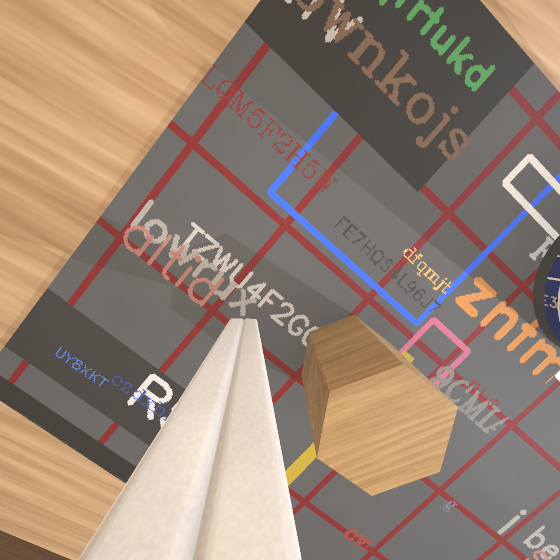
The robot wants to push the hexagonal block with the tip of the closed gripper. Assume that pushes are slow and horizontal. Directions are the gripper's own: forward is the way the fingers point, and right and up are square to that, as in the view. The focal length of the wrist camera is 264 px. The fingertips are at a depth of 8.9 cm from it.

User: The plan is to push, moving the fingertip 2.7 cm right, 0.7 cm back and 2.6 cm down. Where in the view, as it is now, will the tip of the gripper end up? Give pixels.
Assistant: [321, 402]

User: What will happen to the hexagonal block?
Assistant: It slides, and turns counterclockwise by about 30° (seen from above).
